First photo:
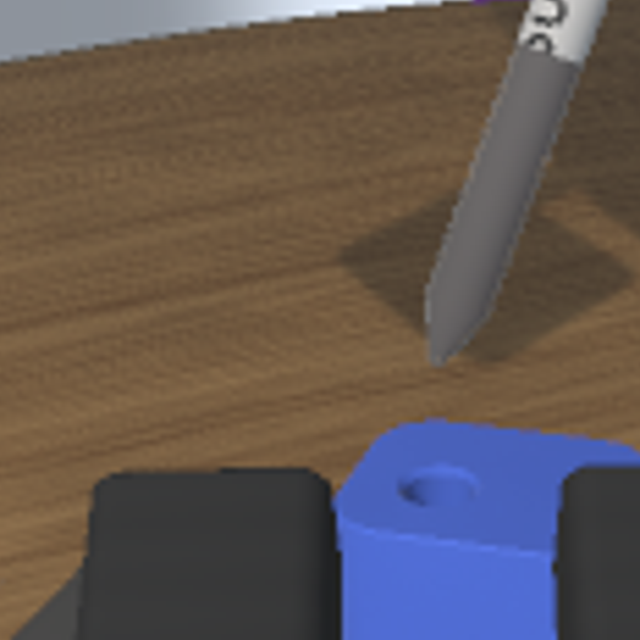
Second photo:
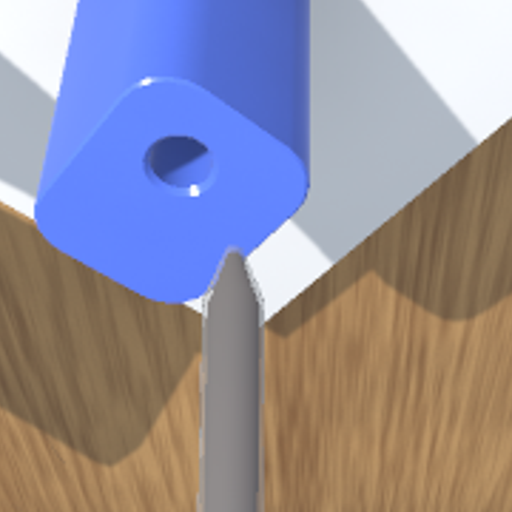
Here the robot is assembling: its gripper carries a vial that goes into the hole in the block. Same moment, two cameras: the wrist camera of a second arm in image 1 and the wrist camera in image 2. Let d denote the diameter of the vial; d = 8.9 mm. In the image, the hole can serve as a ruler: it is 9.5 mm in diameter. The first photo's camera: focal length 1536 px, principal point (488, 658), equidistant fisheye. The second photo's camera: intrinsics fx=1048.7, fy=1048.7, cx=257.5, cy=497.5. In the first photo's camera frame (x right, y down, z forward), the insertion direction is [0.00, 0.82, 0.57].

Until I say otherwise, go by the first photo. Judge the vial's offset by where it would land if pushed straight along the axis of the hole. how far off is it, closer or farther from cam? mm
farther, 9 mm
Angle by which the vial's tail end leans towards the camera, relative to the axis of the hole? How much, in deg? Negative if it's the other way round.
-10
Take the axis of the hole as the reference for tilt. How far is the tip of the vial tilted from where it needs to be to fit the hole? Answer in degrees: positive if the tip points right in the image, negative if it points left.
-20°
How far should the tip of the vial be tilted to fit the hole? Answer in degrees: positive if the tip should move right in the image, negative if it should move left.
+20°
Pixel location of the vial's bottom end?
(436, 363)
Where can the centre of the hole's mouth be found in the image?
(438, 485)
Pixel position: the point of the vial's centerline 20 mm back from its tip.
(487, 222)
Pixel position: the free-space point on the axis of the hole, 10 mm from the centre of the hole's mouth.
(437, 417)
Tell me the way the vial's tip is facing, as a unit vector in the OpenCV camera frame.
[-0.34, 0.85, 0.39]
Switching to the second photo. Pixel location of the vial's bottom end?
(234, 248)
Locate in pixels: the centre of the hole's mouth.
(181, 166)
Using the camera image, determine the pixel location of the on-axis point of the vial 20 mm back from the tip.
(232, 382)
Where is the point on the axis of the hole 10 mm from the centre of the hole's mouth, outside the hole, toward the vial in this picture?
(176, 212)
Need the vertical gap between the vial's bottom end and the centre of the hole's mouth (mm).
14 mm
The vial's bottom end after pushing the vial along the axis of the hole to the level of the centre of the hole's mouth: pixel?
(238, 185)
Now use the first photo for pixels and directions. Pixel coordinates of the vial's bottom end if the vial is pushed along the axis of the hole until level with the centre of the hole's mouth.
(438, 453)
